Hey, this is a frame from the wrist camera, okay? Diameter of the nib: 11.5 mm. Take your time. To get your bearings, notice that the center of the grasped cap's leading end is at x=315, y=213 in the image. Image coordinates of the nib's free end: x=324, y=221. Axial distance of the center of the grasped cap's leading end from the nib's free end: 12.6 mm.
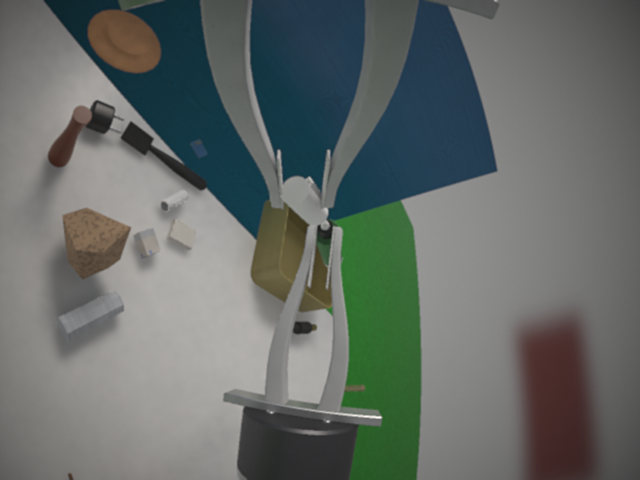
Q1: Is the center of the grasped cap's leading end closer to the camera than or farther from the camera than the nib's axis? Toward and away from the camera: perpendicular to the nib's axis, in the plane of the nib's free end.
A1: farther
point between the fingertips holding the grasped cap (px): x=302, y=204
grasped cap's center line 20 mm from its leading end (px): x=305, y=202
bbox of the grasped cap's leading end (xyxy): [303, 201, 328, 225]
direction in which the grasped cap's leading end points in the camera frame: [0.30, 0.22, 0.93]
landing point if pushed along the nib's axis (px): x=317, y=220
